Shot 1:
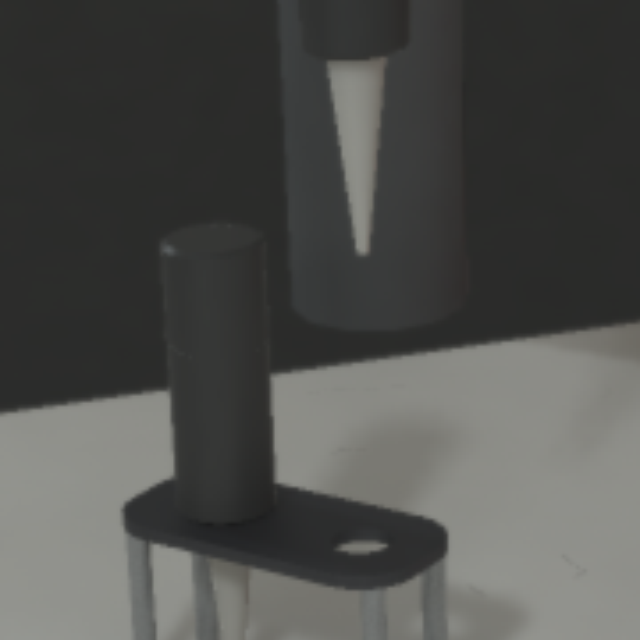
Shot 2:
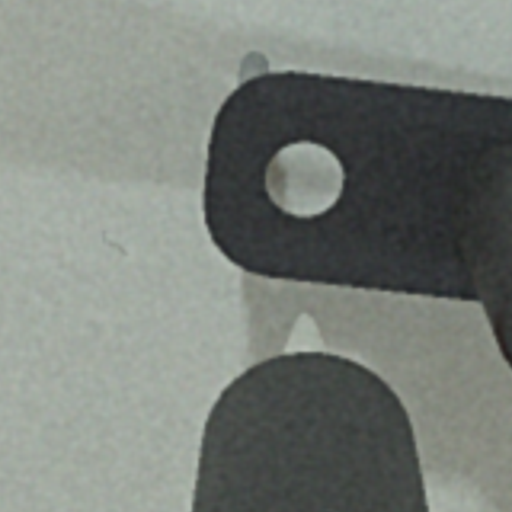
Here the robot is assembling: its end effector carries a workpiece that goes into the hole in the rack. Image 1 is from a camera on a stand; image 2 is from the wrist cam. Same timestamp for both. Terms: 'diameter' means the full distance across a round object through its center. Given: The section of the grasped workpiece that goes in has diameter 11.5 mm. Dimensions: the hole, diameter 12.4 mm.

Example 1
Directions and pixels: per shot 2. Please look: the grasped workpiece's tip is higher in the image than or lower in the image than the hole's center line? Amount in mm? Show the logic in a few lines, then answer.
Tip at (305, 323), hole at (304, 182)
Gap along the axis ≈ 59.1 mm
Pushed straight in, it lands at (302, 208)
Its miss has a component of 26.9 px down in the image
Scale that way ≈ 6.27 px/mm
Offset = 26.9 / 6.27 = 4.3 mm
=> Lower, 4.3 mm
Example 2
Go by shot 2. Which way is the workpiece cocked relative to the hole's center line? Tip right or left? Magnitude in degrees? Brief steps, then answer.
Tip at (305, 323)
50 mm back along its center line: (309, 489)
If it were straight, that would be at (309, 489)
The difference has a component of 0.0 px right
At about 10.92 px/mm, that's 0.0 / 10.92 = 0.0 mm
Its tail end leans asin(0.0 / 50) = 0° that way
=> 0°
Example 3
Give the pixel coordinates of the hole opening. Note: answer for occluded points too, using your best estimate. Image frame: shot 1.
(361, 540)
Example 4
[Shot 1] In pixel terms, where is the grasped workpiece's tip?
(363, 252)
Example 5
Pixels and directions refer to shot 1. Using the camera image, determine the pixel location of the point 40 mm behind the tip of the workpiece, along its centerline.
(355, 49)
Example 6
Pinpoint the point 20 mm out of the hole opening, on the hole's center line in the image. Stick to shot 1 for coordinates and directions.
(358, 447)
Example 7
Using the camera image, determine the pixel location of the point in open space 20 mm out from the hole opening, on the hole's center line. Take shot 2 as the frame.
(305, 212)
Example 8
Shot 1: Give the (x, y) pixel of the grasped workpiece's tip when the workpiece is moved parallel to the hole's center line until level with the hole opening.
(372, 532)
